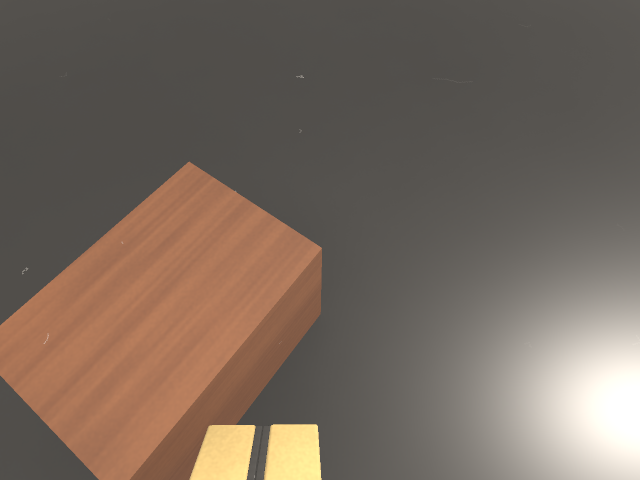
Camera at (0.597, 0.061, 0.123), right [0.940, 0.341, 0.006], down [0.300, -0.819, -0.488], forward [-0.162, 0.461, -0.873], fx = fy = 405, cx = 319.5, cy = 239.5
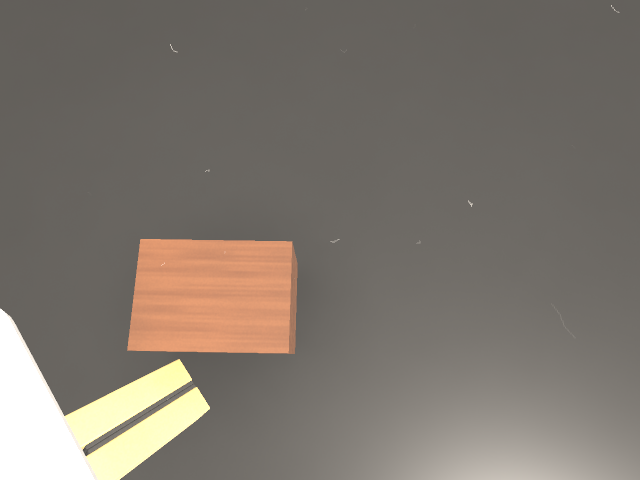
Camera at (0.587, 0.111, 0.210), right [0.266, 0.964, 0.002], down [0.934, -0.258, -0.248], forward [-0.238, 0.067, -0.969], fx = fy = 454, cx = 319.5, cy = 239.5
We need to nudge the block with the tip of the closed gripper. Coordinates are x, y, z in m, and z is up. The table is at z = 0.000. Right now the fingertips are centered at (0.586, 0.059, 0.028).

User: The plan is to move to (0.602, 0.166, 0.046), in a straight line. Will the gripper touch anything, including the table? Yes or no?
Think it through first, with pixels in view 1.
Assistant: Path of the gripper's tip: (265, 456) to (463, 74)
Height above the table: 0.028 m to 0.046 m
After 0.021 m, a finger hits the block at (262, 332).
Answer: Yes
